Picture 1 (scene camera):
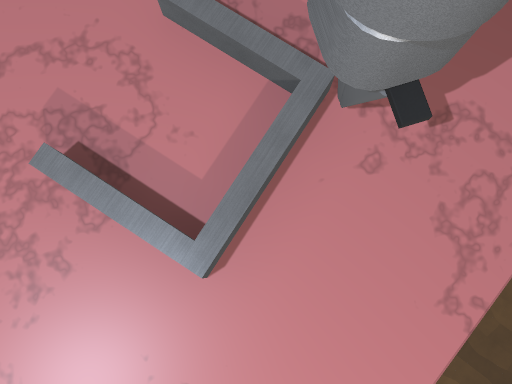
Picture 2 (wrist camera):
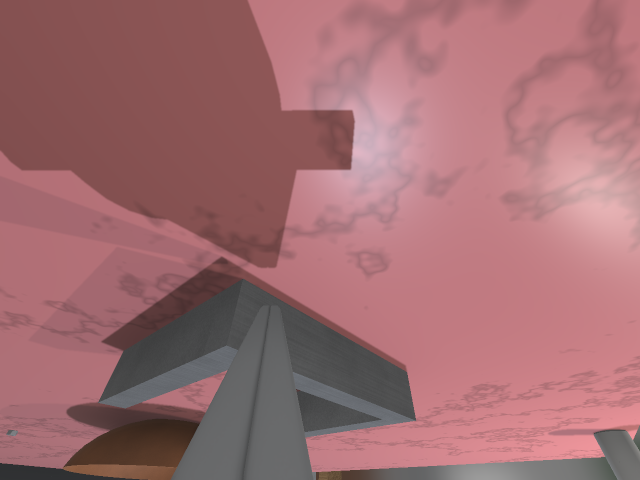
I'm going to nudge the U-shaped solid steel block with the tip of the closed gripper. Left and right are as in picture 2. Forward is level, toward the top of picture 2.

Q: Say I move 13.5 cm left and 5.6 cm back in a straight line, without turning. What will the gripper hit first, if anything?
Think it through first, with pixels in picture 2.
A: Path of the gripper's tip: [271, 307] to [38, 357]
Height above the table: 1.6 cm to 1.6 cm
After 0.6 cm, a finger hits the U-shaped solid steel block at [233, 348].
Answer: The U-shaped solid steel block
